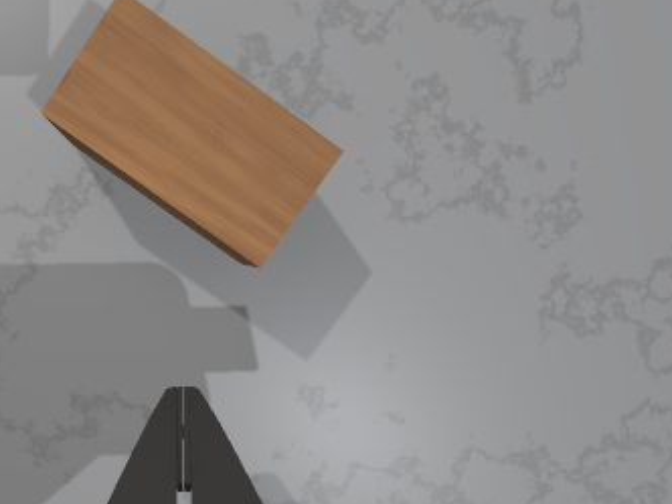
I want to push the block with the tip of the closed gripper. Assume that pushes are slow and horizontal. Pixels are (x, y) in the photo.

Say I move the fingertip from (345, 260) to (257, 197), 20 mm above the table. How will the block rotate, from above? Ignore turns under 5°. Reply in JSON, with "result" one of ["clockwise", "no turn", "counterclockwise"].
{"result": "no turn"}
